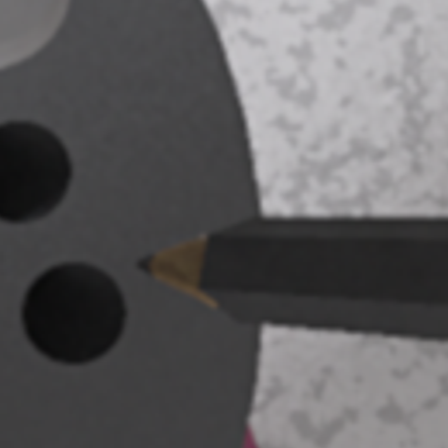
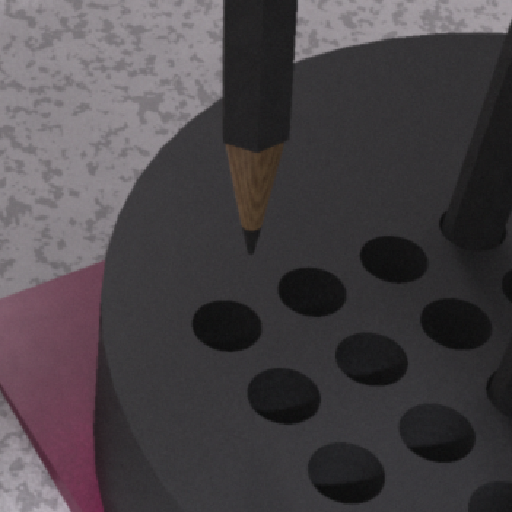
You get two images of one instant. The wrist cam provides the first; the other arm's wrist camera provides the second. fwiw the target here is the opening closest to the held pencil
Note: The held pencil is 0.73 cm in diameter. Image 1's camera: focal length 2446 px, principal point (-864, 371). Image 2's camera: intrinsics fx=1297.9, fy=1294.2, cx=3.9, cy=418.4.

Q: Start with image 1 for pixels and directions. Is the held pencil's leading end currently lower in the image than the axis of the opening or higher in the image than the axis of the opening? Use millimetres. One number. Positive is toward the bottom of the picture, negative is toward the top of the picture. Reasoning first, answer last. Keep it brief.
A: Leading end at (140, 264), opening at (73, 313)
Gap along the axis ≈ 15.5 mm
Pushed straight in, it lands at (72, 270)
Its miss has a component of 43.2 px toward the top of the picture
Scale that way ≈ 12.59 px/mm
Offset = 43.2 / 12.59 = 3.4 mm
Final answer: -3.4
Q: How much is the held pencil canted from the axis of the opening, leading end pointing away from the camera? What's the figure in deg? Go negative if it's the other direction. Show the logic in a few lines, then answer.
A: If it were straight, the held pencil would be seen about 19° from end-on
It's seen about 24° from end-on
Its back end leans 24 - 19 = 5° further from the camera, so its leading end points nearer to the camera
Final answer: -5
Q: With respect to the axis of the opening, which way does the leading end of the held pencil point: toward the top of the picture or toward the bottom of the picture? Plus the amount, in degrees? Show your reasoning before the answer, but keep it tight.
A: Leading end at (140, 264)
30 mm back along its center line: (357, 274)
If it were straight, that would be at (312, 250)
The difference has a component of 26.9 px toward the bottom of the picture
At about 16.44 px/mm, that's 26.9 / 16.44 = 1.6 mm
Its back end leans asin(1.6 / 30) = 3° that way, so its leading end points toward the top of the picture
Final answer: 3° up
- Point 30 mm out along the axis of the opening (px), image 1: (217, 309)
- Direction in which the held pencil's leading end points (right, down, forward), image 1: [-0.03, -0.06, 1.00]
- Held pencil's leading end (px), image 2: (250, 252)
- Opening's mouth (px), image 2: (226, 325)
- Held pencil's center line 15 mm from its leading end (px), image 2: (254, 139)
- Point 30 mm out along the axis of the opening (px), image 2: (261, 124)
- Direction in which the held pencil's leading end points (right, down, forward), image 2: [0.12, 0.64, 0.76]
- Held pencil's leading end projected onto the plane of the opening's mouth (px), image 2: (233, 347)
